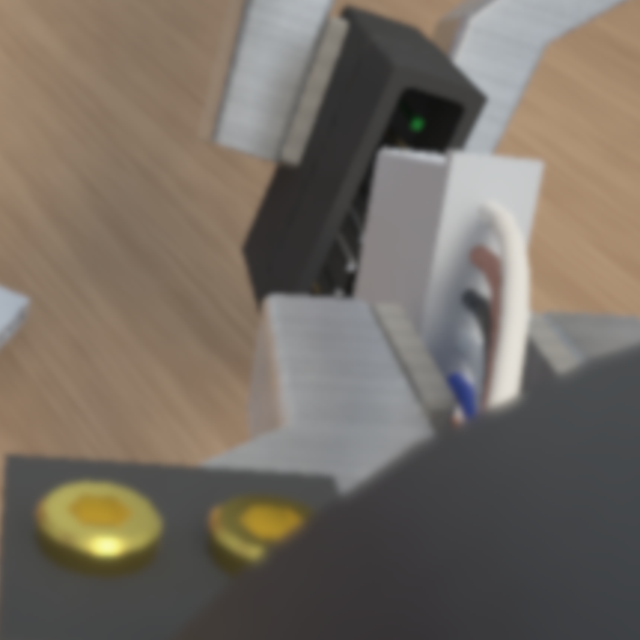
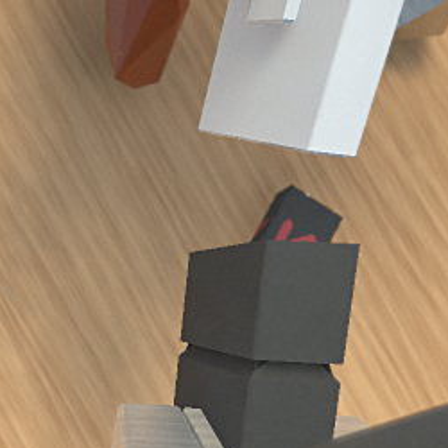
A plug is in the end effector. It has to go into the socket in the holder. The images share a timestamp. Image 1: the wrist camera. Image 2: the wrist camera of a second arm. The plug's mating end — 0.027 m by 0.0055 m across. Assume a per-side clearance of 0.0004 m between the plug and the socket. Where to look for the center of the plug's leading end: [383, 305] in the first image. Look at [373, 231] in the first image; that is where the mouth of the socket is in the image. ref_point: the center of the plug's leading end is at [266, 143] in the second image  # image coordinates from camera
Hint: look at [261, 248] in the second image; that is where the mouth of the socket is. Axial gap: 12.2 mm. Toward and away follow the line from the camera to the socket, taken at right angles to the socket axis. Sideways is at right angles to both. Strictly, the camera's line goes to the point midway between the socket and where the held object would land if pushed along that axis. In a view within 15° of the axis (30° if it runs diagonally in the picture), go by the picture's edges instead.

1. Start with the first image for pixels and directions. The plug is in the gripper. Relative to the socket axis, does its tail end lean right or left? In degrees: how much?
right, 6°
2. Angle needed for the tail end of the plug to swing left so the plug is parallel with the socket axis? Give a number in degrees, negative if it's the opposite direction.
+6
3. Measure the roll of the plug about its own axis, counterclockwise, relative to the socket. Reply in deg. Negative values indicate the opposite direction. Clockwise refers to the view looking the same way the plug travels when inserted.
+12
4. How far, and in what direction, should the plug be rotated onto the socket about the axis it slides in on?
12 degrees clockwise
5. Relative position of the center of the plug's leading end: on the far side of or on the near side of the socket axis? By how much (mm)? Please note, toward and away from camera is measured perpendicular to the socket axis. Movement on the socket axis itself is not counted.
far side, 1.8 mm
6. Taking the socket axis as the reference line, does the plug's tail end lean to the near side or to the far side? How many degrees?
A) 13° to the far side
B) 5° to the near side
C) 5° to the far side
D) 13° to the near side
D
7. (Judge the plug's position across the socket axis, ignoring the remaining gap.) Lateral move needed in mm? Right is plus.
2.2 mm
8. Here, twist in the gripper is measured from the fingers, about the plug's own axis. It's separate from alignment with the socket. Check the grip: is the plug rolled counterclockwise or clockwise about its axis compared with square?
clockwise
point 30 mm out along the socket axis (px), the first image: [443, 362]
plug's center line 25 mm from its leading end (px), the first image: [452, 356]
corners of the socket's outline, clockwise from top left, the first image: [404, 83], [468, 104], [344, 365], [285, 346]
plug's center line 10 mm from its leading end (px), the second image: [292, 50]
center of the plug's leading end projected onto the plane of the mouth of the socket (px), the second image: [254, 250]
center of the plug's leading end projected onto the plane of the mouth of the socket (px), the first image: [360, 257]
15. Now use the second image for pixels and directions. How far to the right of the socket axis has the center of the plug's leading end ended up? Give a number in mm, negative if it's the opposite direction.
-0.8
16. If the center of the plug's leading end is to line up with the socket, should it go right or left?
right
